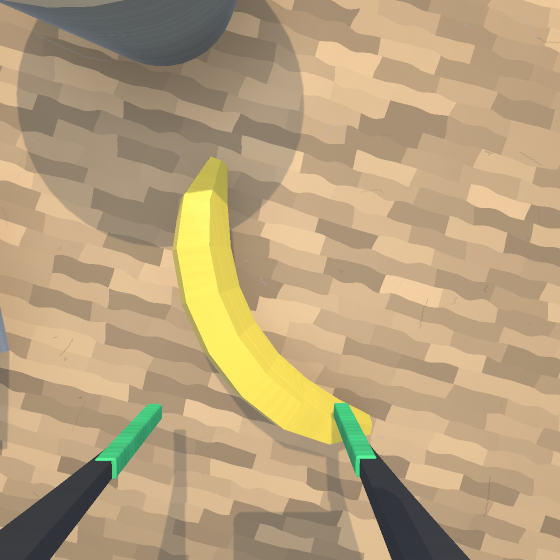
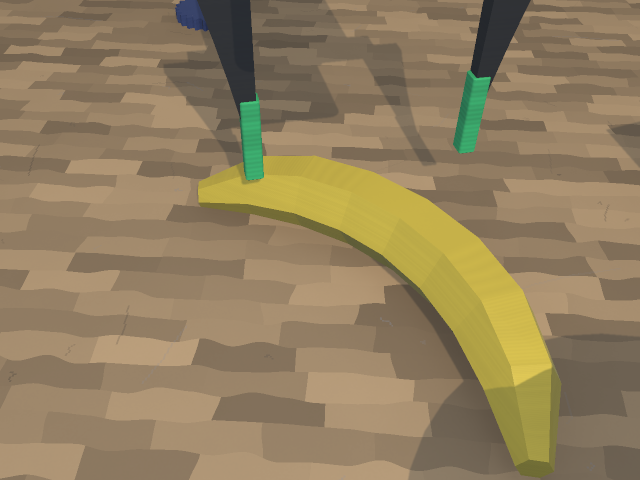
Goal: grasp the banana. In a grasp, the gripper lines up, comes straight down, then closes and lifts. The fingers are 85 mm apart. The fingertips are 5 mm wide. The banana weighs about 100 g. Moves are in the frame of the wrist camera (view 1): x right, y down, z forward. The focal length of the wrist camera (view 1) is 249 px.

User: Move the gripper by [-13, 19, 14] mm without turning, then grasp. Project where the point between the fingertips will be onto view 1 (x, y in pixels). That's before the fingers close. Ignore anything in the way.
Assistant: [228, 432]

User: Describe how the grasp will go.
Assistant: A finger hits the banana on the way in.
